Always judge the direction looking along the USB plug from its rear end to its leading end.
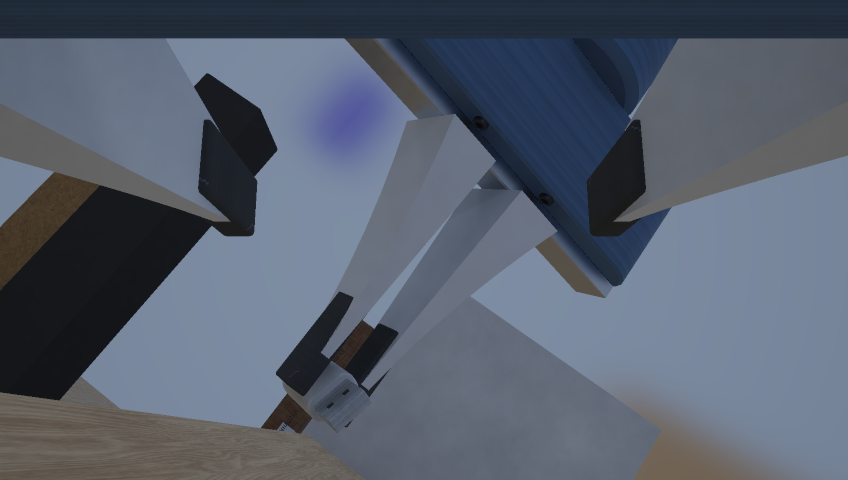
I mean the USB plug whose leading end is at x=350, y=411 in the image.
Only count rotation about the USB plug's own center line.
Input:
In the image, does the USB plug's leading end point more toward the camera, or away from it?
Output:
toward
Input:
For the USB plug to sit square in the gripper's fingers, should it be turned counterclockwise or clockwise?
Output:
clockwise
